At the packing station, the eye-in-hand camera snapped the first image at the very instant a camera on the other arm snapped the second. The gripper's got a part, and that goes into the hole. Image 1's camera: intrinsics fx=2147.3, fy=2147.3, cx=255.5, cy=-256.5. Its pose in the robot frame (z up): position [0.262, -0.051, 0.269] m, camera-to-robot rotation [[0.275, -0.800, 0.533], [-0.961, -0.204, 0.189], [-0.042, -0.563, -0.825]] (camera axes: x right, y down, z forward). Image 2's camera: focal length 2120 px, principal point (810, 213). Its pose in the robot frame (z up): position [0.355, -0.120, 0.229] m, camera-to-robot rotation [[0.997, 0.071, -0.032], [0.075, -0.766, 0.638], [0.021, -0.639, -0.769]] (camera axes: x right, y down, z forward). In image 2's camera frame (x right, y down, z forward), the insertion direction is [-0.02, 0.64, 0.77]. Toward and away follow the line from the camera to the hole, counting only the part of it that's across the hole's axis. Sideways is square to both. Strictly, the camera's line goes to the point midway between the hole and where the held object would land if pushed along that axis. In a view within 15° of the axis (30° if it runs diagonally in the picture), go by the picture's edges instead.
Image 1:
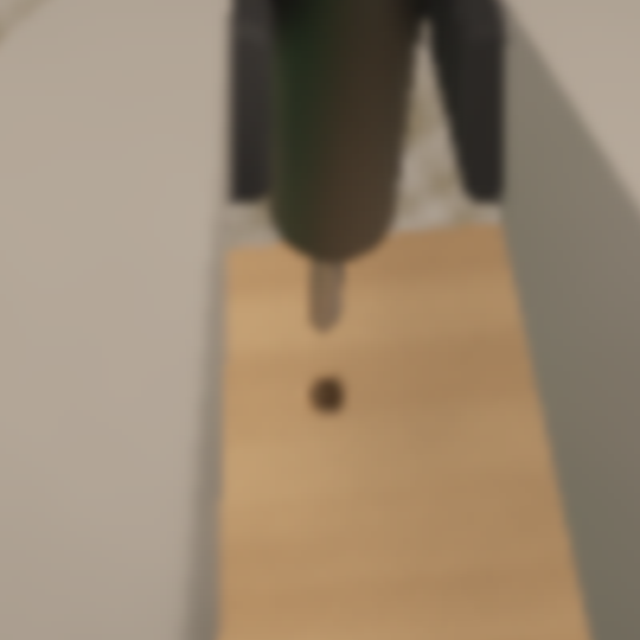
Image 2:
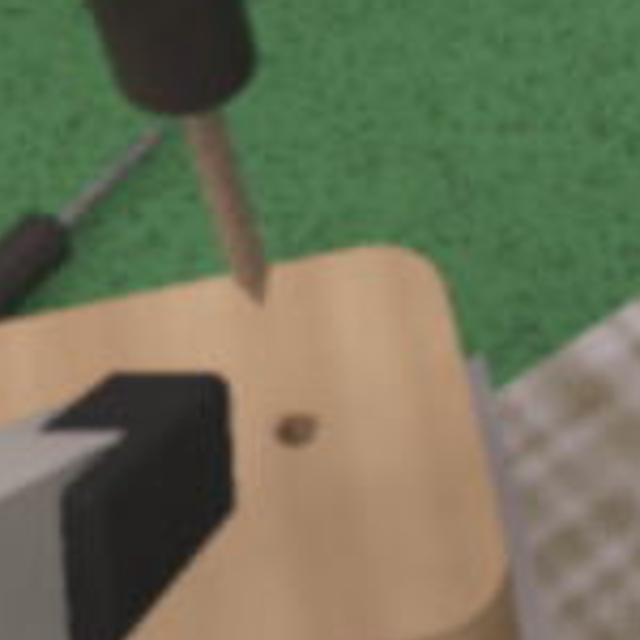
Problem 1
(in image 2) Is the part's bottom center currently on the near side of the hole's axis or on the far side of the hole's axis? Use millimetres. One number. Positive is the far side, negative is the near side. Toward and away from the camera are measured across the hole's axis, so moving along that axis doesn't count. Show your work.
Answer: Image 2: bottom at (261, 305), hole at (296, 425)
Image 1: bottom at (322, 332), hole at (326, 393)
Let g be the gap along the axis, d the offset away from image 2's camera, and s the offset to the right in image 2
s ≈ 0.0 mm
In image 2 it looks 8.6 mm out along the axis: 0.59 g + 0.81 d = 8.6
In image 1 it looks -0.1 mm across the axis (right is positive): -0.99 d - 0.15 s = -0.1
Solving: g = 14.4 mm, d = 0.1 mm
So: +0.1
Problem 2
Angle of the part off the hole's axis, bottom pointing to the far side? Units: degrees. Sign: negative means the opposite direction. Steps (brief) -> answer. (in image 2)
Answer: If it were straight, the part would be seen about 39° from end-on
It's seen about 37° from end-on
Its rear end leans 39 - 37 = 2° to the near side, so its bottom points to the far side
So: +2
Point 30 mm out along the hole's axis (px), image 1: (320, 256)
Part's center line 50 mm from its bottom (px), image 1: (345, 27)
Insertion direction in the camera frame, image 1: [0.04, 0.56, 0.83]
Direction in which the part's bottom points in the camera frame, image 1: [0.00, 0.56, 0.83]
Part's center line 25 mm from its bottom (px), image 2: (186, 64)
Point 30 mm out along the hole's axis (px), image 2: (217, 159)
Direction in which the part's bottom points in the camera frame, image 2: [-0.03, 0.61, 0.79]
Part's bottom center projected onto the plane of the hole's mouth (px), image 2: (296, 424)
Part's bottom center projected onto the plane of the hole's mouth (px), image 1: (325, 393)
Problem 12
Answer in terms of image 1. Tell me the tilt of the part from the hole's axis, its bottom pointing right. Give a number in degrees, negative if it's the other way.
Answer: -2
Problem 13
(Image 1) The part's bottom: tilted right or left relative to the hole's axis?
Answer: Left
